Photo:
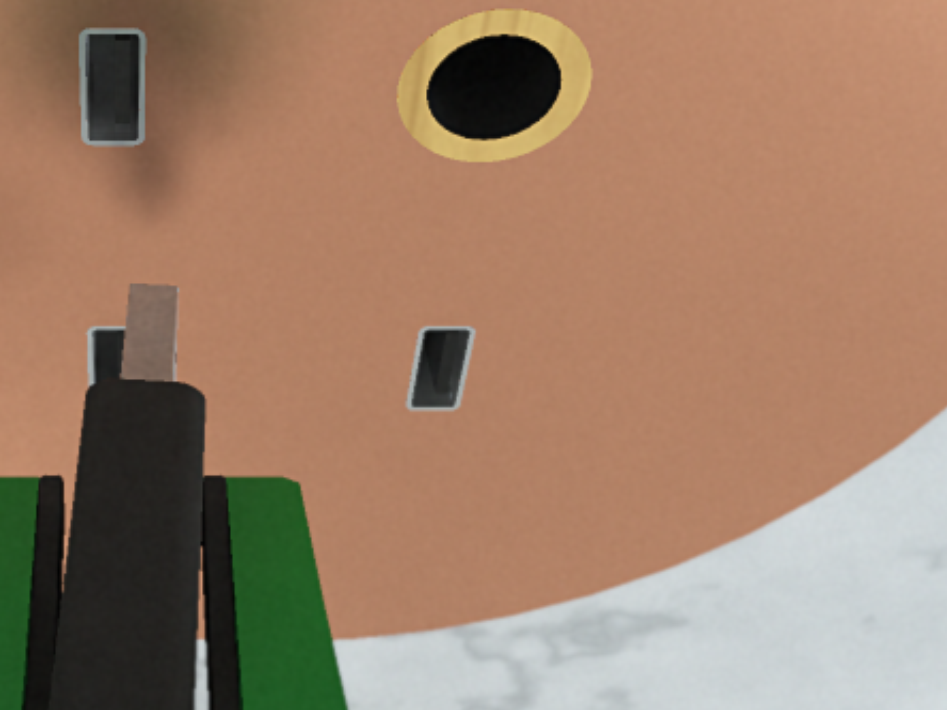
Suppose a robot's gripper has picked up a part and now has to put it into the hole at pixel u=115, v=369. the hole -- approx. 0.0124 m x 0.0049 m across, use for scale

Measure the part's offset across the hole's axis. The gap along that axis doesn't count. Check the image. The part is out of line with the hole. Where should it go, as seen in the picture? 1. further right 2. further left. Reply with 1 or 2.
2

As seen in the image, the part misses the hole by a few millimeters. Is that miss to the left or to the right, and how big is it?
To the right, 3.8 mm

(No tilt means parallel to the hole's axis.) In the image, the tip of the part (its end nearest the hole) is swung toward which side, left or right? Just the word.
right

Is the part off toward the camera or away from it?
toward

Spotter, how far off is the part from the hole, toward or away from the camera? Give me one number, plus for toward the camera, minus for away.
+18.7 mm

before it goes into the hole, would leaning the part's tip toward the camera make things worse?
yes
